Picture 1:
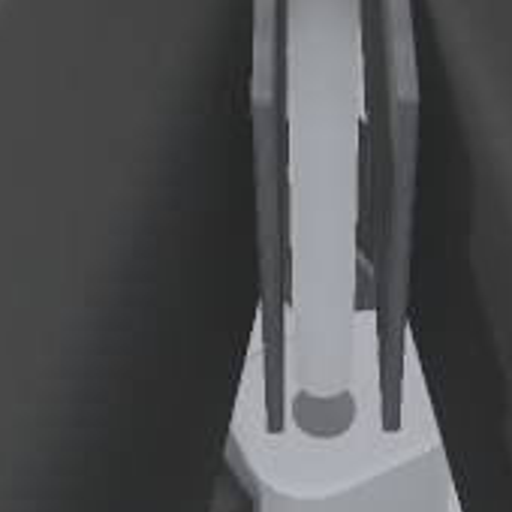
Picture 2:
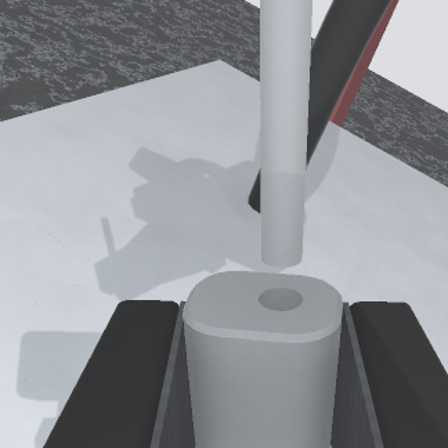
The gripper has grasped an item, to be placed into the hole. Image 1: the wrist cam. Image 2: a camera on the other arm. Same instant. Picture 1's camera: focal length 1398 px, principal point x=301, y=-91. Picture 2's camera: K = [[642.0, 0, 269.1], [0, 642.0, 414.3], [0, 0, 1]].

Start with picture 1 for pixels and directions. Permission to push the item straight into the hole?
Yes. It's lined up and straight, so slide it straight in.
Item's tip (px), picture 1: x=323, y=371
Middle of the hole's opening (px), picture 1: x=323, y=409
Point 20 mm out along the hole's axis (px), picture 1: x=323, y=246
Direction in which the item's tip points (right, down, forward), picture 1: [0.01, 0.78, 0.62]
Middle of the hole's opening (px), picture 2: x=280, y=298
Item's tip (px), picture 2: x=281, y=257
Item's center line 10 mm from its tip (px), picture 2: x=283, y=164
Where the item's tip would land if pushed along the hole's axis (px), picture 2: x=281, y=299
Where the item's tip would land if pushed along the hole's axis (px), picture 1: x=323, y=409
